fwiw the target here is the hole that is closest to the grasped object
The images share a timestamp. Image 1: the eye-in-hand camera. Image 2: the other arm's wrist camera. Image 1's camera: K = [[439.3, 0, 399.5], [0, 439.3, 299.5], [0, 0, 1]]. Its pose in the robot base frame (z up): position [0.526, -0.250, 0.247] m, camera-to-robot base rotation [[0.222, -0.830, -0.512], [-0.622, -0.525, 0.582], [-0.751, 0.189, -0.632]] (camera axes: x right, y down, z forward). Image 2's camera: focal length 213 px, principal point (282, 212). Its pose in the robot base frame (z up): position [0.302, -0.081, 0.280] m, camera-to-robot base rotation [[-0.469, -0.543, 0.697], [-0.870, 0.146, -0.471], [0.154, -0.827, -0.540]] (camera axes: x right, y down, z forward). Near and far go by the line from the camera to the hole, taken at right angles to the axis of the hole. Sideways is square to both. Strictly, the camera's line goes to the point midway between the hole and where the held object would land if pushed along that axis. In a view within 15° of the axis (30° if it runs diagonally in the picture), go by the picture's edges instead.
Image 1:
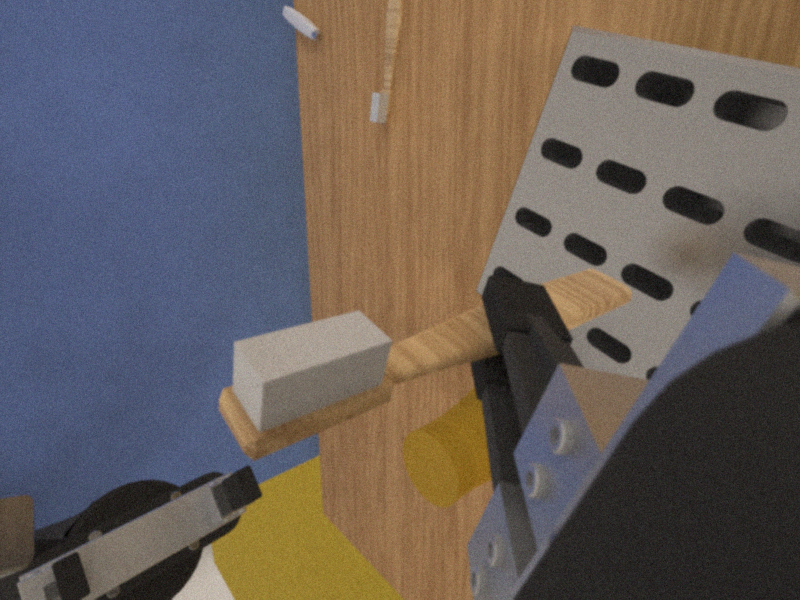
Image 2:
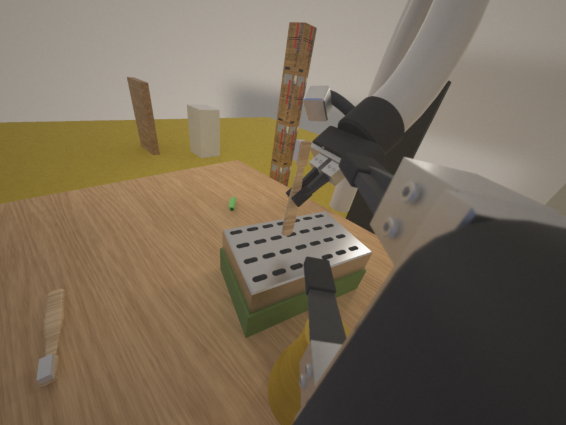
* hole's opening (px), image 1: (646, 281)
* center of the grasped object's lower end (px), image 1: (612, 284)
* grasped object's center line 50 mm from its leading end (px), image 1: (518, 318)
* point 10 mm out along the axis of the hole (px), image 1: (634, 286)
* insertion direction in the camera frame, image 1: [0.75, -0.19, 0.63]
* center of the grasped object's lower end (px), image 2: (286, 234)
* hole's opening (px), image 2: (285, 251)
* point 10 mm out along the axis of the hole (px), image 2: (286, 245)
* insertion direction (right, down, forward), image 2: [-0.15, 0.83, 0.54]
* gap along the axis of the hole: 26.5 mm
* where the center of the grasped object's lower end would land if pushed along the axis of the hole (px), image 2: (283, 249)
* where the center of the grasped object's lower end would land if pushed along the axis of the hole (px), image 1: (646, 271)

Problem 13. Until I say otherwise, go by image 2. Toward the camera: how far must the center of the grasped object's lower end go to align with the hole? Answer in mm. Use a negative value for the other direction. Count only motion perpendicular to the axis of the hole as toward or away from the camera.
+1.4

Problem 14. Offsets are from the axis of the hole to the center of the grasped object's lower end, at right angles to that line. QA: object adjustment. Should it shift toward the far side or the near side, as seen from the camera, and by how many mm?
Near side, 1.4 mm

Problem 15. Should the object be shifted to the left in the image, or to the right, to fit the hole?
It should be shifted to the right.

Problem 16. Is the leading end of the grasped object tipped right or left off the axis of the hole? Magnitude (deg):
0.0 degrees

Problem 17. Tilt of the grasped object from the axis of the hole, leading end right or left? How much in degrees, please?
0.0 degrees
